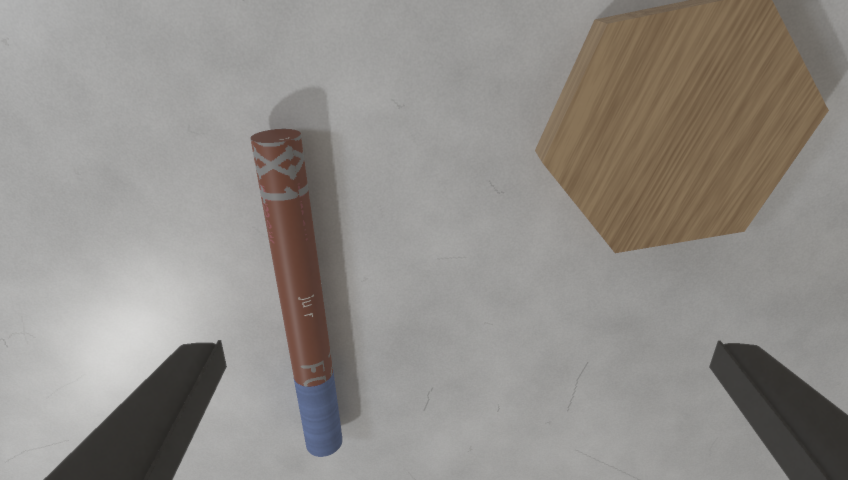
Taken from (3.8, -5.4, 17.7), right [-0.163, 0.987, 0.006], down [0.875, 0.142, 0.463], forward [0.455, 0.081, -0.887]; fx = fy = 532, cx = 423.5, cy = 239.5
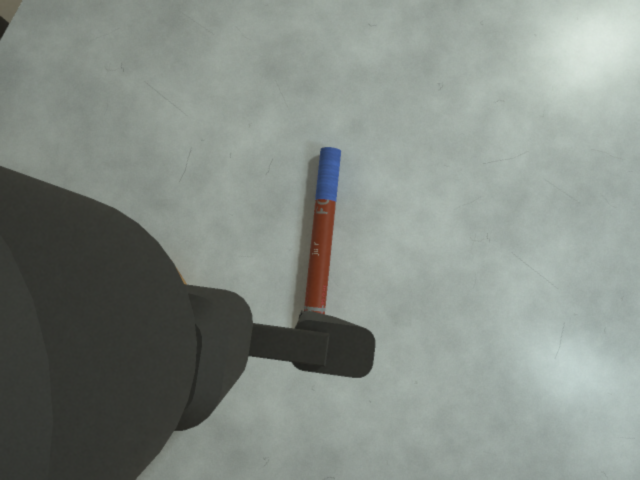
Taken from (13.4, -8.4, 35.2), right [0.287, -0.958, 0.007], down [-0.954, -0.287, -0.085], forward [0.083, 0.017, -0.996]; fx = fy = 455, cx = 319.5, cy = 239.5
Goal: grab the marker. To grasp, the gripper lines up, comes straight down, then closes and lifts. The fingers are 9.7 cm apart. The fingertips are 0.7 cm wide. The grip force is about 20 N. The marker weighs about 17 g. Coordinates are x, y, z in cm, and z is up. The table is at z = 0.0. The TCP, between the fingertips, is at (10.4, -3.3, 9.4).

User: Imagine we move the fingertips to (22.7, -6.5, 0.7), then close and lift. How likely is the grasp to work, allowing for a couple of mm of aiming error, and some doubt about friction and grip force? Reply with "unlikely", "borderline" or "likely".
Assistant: likely

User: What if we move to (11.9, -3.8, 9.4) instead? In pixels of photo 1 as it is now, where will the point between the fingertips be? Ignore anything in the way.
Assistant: (433, 407)
